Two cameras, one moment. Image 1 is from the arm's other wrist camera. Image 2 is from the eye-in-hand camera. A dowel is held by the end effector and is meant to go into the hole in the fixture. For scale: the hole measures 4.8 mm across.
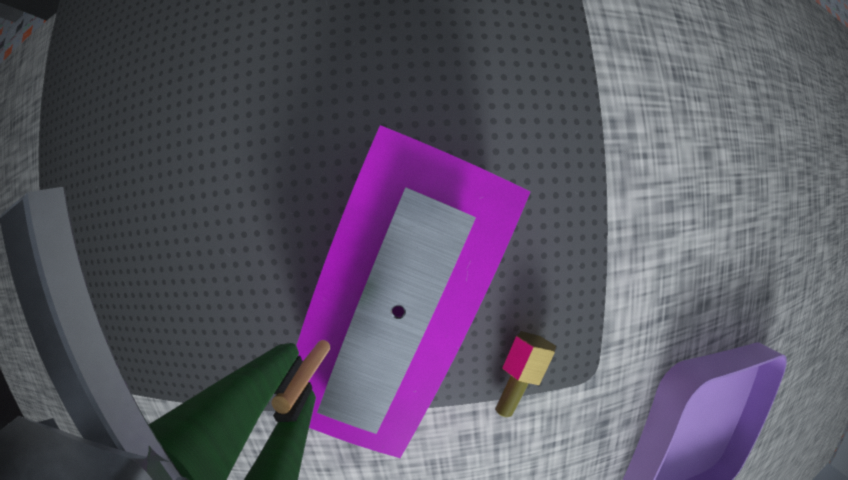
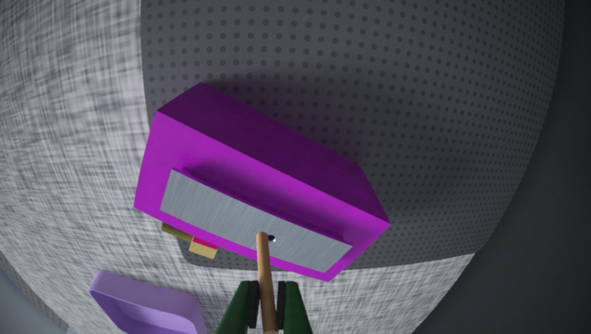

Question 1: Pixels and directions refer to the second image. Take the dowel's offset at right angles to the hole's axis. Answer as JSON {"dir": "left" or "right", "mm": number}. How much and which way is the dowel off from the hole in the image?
{"dir": "left", "mm": 3.7}
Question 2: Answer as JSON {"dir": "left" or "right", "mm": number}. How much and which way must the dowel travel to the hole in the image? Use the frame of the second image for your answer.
{"dir": "right", "mm": 3.7}
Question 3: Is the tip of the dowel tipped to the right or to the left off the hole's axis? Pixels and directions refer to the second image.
left
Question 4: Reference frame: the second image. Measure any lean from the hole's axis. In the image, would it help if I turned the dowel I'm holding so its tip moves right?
Yes
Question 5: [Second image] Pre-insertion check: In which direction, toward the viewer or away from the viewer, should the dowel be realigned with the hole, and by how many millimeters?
Away from the viewer, 24.0 mm
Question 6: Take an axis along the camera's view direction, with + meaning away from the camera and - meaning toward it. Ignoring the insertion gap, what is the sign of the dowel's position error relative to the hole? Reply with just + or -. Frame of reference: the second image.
-
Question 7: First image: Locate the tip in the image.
[323, 346]
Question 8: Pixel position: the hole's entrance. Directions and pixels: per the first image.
[398, 311]
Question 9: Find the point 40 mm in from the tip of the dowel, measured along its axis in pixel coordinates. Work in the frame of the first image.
[281, 404]
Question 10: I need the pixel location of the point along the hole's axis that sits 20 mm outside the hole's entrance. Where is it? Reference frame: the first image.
[396, 332]
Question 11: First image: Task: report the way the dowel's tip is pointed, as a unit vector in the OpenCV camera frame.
[-0.03, -0.04, 1.00]
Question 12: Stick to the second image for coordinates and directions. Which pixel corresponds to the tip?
[262, 235]
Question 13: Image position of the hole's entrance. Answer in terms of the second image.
[270, 238]
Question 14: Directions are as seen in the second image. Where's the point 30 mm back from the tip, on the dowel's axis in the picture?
[267, 303]
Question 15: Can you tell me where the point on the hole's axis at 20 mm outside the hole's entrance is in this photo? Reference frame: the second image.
[269, 269]
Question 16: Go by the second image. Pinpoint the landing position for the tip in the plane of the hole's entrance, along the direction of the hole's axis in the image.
[264, 201]
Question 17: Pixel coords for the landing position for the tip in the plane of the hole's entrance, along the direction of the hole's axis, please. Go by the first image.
[335, 322]
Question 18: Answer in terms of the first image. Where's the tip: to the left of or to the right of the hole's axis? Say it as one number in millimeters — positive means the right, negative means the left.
-21.3
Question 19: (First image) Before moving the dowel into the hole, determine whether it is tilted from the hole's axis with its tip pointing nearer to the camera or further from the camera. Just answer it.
further
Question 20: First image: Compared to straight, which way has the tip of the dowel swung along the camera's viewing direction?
Away from the camera
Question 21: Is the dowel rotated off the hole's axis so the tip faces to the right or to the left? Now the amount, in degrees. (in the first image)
right, 2.9 degrees
